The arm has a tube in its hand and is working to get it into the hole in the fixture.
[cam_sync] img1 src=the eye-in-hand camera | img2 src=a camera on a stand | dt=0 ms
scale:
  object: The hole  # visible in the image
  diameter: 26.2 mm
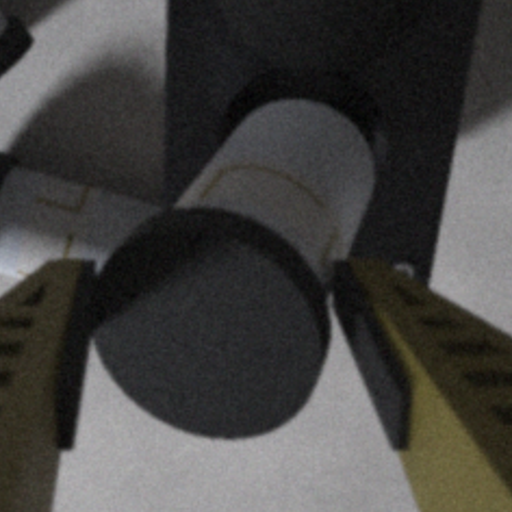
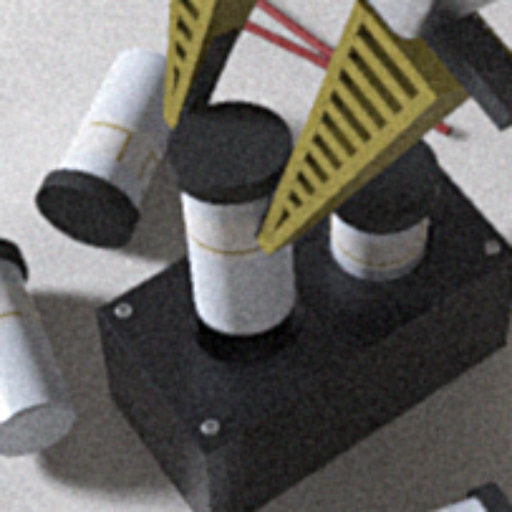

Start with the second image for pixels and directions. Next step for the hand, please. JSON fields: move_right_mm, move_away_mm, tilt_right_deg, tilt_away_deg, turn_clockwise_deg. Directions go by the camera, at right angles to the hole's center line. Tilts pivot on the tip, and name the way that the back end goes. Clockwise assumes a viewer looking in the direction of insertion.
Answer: {"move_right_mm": 0.1, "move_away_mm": 0.1, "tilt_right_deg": 2, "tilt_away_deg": -13, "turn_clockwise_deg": 0}
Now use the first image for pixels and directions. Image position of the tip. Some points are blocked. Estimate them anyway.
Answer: [300, 167]
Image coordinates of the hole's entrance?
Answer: [301, 141]
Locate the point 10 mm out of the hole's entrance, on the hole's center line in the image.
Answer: [300, 169]
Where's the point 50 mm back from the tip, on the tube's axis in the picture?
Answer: [213, 316]
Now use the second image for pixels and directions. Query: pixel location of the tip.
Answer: [245, 299]
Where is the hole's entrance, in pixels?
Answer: [246, 316]
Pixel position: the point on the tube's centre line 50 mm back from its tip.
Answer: [231, 158]
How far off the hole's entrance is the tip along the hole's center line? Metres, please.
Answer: 0.009 m
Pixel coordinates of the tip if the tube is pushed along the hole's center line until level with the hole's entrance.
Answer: [246, 317]
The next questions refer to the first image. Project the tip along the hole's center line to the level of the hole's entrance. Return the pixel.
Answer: [302, 142]
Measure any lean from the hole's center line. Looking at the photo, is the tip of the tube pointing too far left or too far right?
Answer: It's pointing too far right.
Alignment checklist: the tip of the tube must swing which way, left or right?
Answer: left
